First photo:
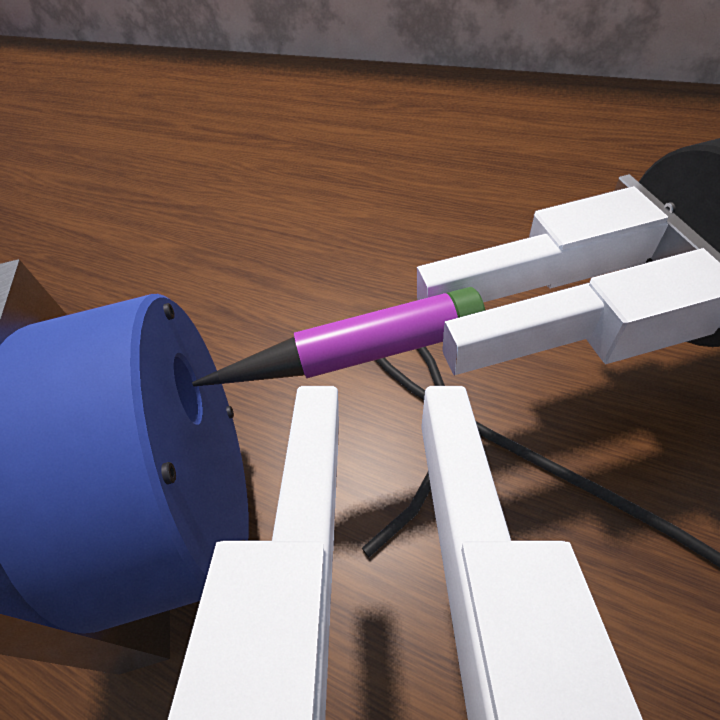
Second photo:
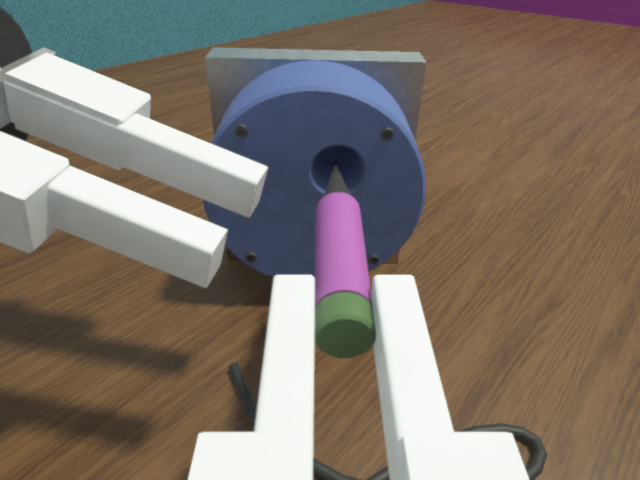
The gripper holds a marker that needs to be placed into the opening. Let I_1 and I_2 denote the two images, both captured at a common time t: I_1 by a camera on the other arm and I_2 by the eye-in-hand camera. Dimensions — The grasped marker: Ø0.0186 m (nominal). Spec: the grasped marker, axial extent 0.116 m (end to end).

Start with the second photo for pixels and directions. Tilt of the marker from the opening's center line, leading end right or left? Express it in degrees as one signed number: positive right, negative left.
0
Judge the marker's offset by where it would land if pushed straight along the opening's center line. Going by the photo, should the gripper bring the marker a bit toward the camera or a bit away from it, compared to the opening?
A bit away from the camera, 3.6 mm.
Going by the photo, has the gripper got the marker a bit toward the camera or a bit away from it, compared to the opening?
A bit toward the camera, 3.6 mm.
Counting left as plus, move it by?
-1.0 mm
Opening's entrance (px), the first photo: (188,388)
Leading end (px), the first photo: (193,384)
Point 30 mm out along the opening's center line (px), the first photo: (263,368)
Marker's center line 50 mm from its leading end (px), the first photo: (319,350)
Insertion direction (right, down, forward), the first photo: [-0.96, 0.26, -0.07]
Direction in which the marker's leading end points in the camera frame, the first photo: [-0.96, 0.26, -0.07]
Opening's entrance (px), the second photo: (337,171)
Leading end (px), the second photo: (335,167)
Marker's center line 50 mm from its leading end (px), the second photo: (338,221)
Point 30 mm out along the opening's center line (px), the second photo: (339,200)
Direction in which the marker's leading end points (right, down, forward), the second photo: [0.00, -0.57, 0.82]
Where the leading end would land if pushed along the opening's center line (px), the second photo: (335,164)
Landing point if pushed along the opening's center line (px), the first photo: (185,386)
